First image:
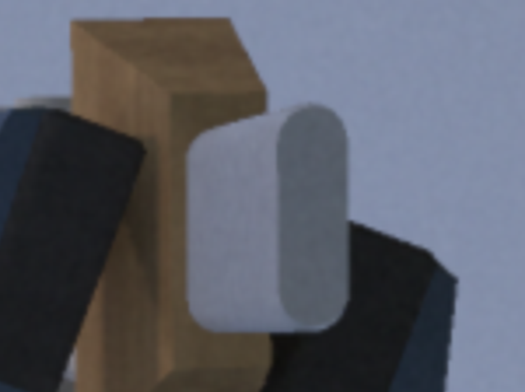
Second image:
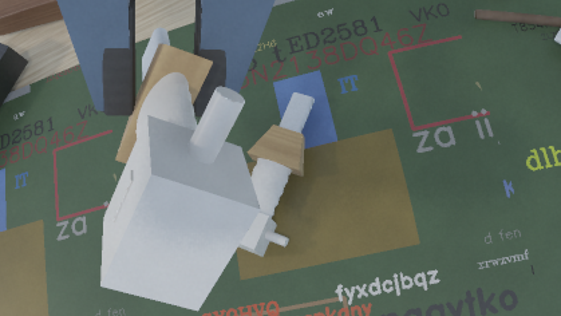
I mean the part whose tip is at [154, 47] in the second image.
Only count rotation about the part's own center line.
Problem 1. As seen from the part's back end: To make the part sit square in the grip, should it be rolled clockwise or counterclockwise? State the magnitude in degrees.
counterclockwise, 21 degrees
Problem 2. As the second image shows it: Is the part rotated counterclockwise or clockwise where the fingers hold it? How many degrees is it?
clockwise, 21 degrees
